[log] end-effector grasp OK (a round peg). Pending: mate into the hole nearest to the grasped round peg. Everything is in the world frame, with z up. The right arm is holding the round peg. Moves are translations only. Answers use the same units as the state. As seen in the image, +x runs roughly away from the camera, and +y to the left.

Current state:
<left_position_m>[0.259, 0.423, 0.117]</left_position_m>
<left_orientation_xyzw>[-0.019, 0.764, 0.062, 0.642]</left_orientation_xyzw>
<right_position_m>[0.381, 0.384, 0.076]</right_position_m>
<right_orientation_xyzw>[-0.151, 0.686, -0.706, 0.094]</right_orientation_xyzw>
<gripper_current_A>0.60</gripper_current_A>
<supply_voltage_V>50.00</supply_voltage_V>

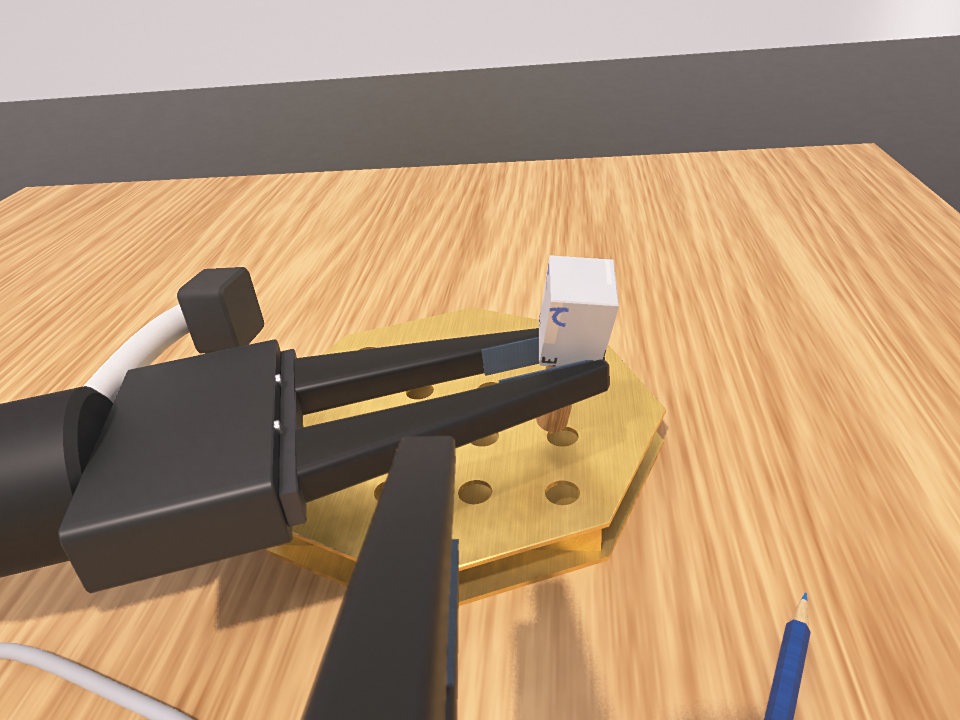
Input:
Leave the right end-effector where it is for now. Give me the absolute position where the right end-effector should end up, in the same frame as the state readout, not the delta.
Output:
[0.381, 0.384, 0.076]

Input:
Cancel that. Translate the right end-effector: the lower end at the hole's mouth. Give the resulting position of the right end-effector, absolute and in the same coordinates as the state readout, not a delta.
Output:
[0.384, 0.379, 0.065]
